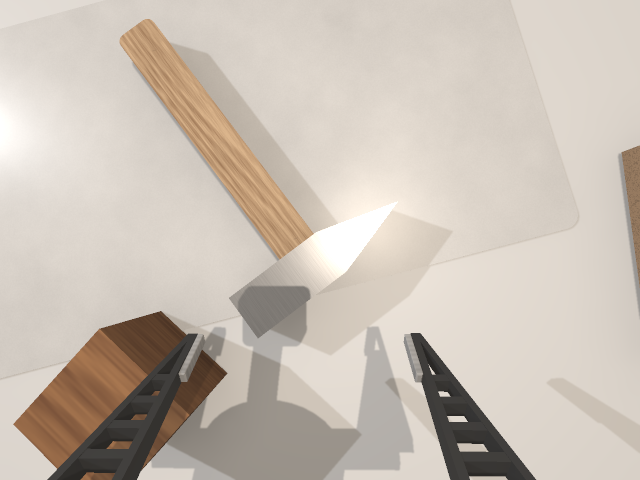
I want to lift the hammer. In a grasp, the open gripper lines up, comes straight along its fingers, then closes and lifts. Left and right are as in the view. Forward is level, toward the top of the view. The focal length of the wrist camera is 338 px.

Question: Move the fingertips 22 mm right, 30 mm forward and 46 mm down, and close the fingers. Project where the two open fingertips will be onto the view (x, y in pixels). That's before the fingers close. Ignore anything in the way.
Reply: [278, 261] and [424, 260]

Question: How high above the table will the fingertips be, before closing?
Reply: 14 mm

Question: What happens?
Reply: A finger hits the hammer on the way in.
